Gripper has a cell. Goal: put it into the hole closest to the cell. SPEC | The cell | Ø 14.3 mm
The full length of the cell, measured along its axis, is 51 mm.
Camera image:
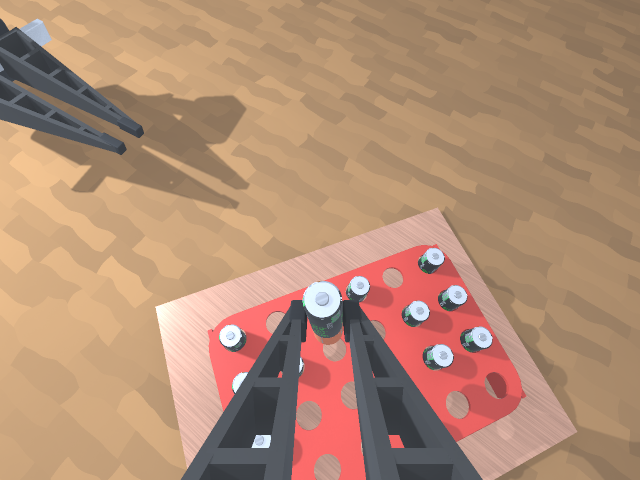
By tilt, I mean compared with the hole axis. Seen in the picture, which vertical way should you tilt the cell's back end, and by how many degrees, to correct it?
Down, 3°

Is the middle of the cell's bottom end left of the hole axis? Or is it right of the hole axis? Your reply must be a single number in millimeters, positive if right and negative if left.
-9.8

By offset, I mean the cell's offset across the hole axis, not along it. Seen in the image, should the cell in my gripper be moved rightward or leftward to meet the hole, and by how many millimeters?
Rightward, 9.8 mm

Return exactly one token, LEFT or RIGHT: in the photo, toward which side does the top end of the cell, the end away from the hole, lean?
LEFT
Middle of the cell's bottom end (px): (328, 329)
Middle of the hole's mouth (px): (334, 348)
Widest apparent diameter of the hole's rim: 25 px
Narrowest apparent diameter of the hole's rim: 23 px
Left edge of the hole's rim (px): (322, 348)
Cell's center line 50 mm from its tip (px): (322, 299)
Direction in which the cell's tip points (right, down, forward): [0.07, 0.48, 0.87]
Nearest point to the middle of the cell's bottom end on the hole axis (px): (348, 331)
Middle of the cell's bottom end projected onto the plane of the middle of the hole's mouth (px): (320, 347)
